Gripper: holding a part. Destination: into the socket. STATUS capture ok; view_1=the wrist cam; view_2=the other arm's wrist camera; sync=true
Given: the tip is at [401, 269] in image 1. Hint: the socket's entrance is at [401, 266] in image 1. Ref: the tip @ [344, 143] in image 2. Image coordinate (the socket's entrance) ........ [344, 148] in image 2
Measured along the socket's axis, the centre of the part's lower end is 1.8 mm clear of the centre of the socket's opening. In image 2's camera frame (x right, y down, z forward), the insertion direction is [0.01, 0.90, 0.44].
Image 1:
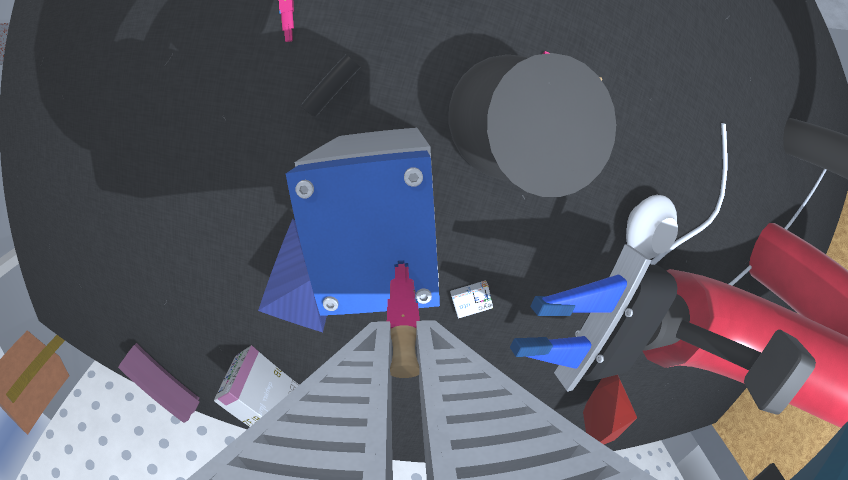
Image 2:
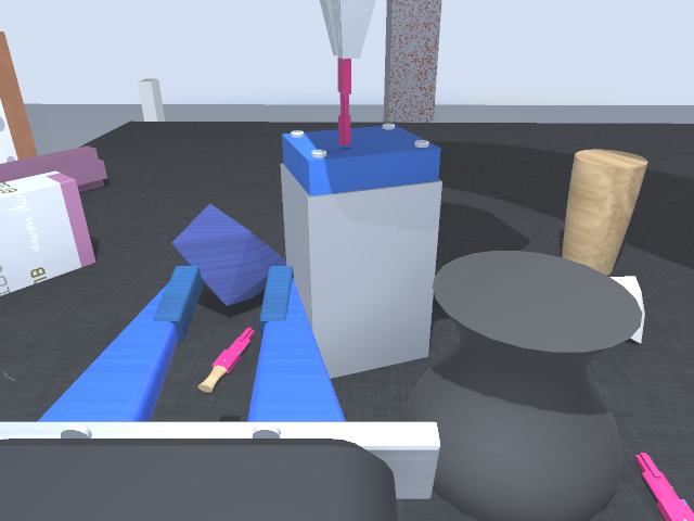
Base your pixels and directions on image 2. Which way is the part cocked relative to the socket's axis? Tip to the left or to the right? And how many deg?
0°
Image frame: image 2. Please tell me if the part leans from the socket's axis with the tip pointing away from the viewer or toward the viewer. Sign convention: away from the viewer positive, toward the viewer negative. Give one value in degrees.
0
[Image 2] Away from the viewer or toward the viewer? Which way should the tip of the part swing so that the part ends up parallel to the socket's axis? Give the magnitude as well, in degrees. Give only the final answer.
0°
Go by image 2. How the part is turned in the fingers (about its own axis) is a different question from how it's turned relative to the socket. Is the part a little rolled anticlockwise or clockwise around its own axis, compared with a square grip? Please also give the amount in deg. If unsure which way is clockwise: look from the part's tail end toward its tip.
0°
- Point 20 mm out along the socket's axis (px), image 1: [402, 301]
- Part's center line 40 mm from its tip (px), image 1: [404, 357]
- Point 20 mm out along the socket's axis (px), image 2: [344, 95]
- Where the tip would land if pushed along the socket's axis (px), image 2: [344, 148]
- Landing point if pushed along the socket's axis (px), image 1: [401, 266]
